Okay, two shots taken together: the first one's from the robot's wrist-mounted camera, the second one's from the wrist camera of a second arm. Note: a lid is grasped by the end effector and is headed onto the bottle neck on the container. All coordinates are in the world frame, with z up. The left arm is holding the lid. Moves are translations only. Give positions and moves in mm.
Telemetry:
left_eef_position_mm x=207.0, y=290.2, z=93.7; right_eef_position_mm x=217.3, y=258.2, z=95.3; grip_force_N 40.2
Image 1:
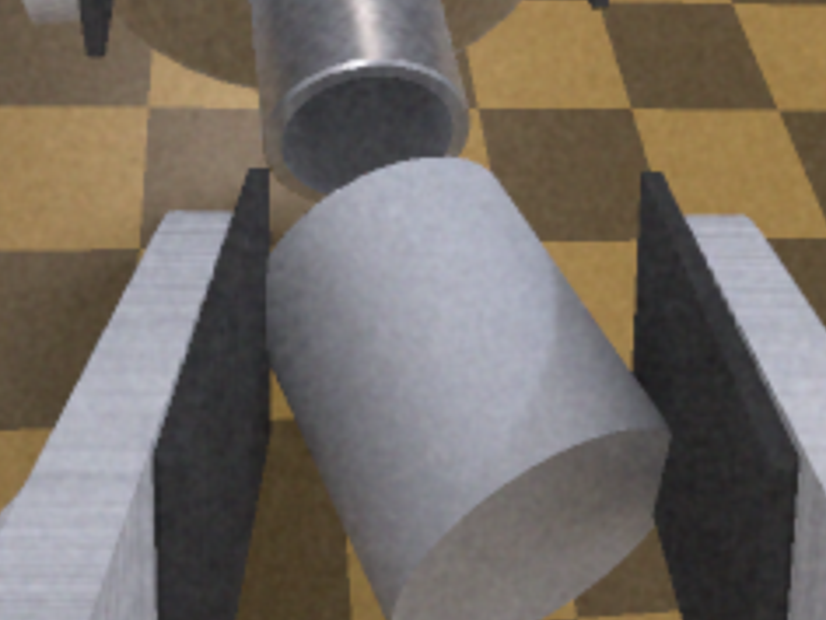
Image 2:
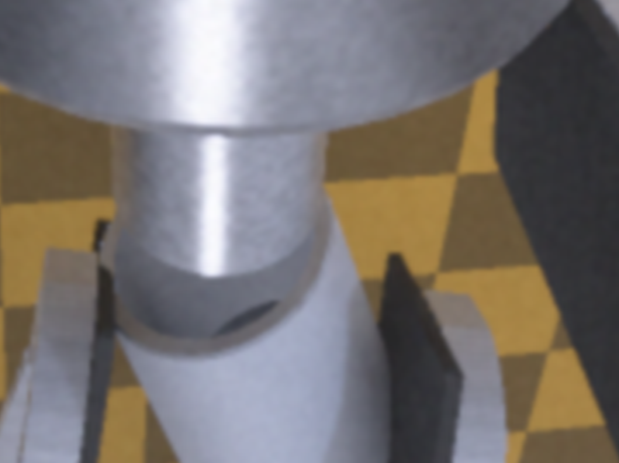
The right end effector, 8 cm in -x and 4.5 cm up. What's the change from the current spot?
x=-80.0, y=0.0, z=45.0
